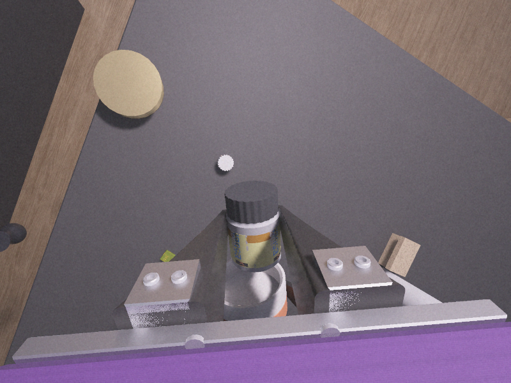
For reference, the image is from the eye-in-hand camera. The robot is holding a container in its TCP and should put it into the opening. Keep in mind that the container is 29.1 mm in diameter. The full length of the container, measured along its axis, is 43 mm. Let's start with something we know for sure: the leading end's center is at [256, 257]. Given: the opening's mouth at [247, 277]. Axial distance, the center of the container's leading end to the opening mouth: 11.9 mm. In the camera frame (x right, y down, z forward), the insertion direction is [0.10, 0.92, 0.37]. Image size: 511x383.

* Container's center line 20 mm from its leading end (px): [253, 228]
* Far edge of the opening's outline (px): [245, 257]
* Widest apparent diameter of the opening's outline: 65 px
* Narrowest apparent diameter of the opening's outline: 45 px
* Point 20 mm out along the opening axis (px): [244, 249]
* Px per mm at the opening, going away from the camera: 1.2
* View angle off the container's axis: 52 degrees
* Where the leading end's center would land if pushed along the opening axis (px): [258, 273]
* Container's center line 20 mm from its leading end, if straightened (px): [252, 228]
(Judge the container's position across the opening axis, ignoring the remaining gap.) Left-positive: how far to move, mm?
6.4 mm
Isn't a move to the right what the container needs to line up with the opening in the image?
No
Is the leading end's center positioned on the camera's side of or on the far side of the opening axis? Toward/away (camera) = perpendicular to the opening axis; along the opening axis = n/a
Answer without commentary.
Far side
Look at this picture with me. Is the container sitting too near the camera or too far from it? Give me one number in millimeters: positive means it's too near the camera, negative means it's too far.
-2.2 mm
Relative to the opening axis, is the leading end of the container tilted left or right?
Left
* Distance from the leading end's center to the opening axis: 6.7 mm
